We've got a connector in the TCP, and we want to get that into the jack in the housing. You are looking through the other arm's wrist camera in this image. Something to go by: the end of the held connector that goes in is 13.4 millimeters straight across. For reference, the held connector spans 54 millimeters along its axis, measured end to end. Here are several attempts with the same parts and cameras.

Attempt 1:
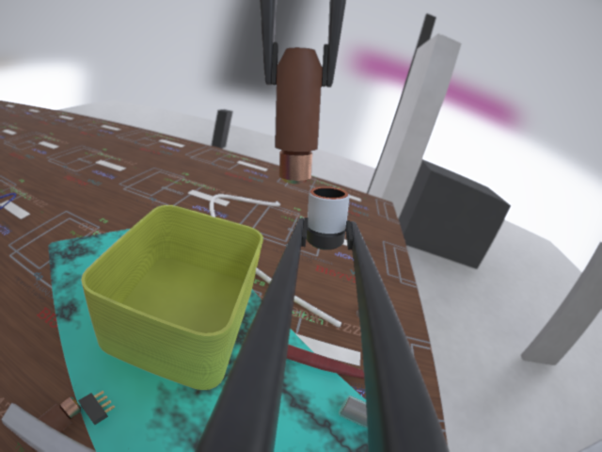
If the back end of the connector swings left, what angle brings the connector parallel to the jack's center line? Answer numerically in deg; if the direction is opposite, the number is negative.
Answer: 0

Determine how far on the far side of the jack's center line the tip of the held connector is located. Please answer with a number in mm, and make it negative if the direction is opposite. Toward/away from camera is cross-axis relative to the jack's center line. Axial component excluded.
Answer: -1.5

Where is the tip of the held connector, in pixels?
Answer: (294, 180)

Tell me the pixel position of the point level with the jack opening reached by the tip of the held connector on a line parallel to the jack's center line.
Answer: (294, 191)

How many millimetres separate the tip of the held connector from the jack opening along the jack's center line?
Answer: 4.9 mm

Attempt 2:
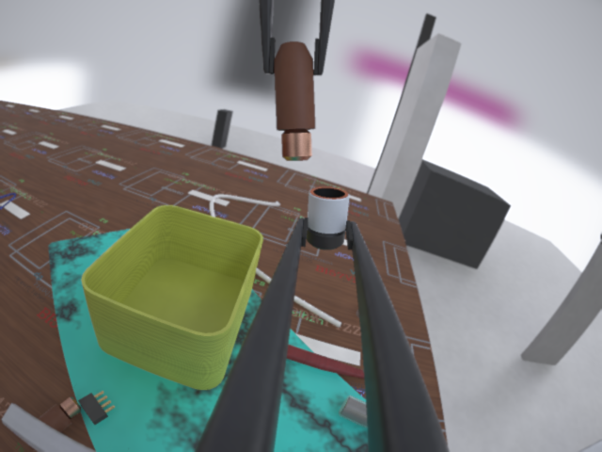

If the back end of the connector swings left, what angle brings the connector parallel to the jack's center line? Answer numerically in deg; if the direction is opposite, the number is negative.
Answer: -5

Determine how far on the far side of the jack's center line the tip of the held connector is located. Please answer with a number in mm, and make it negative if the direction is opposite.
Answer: 10.0

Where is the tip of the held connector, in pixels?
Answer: (297, 160)

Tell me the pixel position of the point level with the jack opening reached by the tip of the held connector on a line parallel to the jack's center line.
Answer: (296, 183)

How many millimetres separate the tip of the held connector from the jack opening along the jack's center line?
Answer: 10.9 mm

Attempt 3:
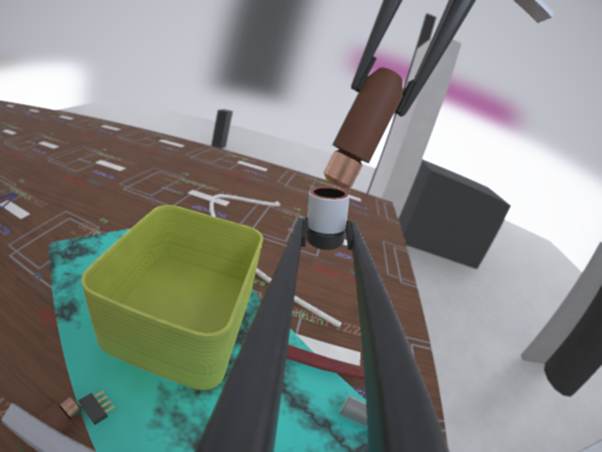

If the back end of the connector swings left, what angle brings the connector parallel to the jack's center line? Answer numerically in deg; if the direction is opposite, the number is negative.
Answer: 22

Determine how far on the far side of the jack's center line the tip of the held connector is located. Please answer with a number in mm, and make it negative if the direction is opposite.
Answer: -0.7

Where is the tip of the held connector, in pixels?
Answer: (335, 183)

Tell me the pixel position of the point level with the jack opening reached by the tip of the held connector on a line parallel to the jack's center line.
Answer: (334, 193)

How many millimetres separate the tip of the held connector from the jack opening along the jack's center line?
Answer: 4.4 mm

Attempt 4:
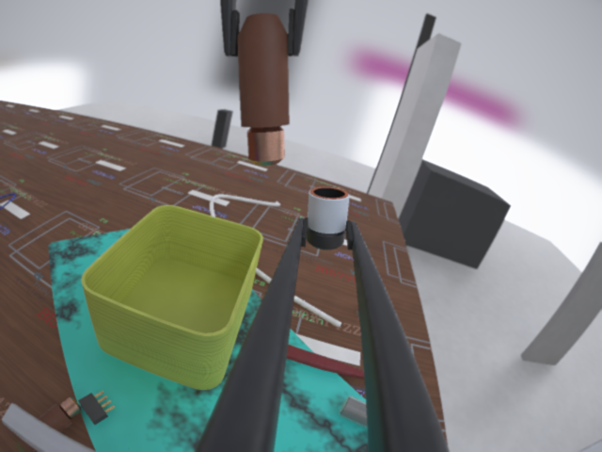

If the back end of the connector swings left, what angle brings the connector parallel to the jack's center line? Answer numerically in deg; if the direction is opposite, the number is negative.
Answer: -3

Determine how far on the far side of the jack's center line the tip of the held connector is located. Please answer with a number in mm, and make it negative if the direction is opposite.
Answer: -13.2

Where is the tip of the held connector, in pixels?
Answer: (266, 162)

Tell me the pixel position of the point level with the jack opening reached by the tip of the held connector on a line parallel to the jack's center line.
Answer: (266, 200)

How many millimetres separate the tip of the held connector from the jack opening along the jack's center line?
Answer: 15.0 mm

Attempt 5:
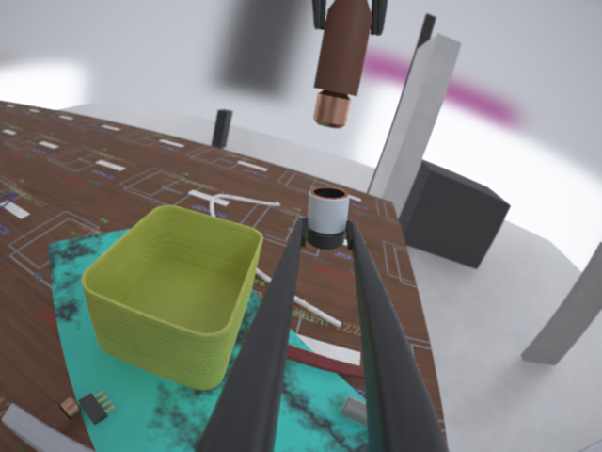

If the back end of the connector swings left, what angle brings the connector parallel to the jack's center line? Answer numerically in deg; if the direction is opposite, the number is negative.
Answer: 7

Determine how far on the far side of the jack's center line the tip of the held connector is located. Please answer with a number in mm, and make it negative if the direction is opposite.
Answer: -0.4

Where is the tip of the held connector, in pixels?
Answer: (328, 125)

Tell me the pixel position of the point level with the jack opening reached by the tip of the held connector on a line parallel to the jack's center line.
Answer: (324, 192)

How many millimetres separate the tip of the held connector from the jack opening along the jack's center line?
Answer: 28.3 mm

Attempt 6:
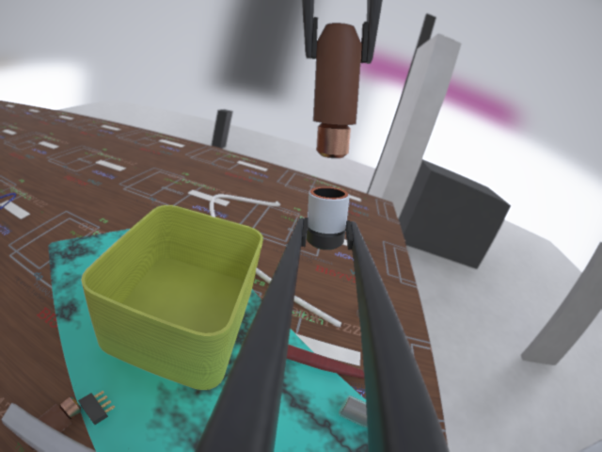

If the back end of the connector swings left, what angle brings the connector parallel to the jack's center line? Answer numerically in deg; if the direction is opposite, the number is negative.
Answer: 0

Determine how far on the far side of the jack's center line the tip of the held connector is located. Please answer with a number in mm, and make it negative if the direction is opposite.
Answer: 0.0

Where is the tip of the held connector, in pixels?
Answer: (332, 156)

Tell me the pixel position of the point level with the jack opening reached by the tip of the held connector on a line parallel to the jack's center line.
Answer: (329, 192)

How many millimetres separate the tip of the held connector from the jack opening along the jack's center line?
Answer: 15.9 mm

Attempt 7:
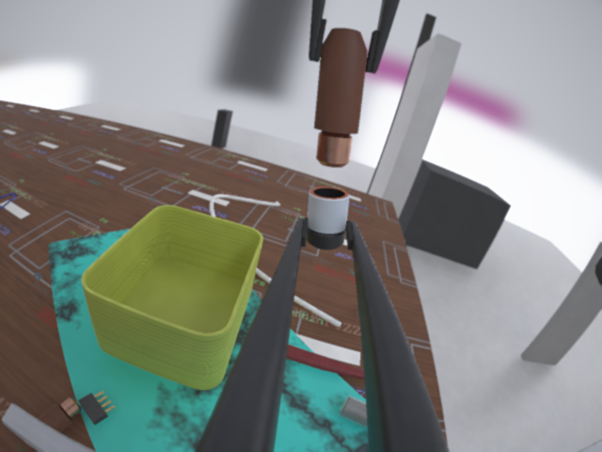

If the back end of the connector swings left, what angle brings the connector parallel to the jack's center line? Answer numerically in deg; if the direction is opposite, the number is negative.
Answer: 2

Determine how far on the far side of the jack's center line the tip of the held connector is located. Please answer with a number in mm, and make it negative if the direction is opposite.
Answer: -3.6

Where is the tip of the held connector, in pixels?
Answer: (332, 164)

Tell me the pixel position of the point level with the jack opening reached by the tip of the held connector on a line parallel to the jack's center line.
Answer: (329, 195)

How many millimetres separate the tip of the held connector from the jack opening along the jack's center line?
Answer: 13.1 mm

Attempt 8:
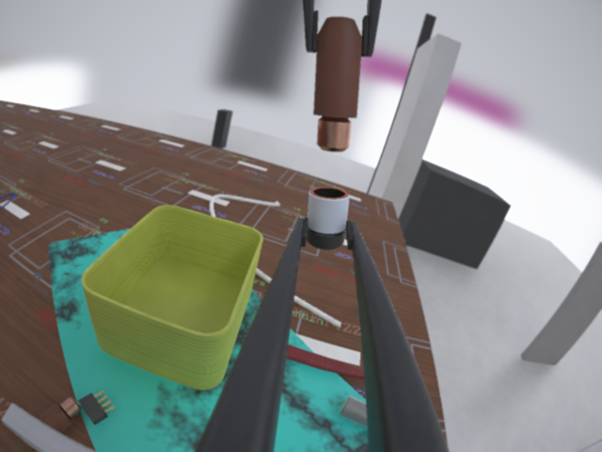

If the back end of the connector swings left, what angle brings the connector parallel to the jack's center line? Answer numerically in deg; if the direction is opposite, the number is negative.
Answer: 0

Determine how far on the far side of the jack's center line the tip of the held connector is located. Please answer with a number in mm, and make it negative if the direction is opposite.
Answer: 0.0

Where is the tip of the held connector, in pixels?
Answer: (332, 149)

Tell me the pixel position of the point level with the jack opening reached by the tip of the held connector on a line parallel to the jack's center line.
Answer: (329, 192)

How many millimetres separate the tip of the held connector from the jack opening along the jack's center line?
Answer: 18.5 mm
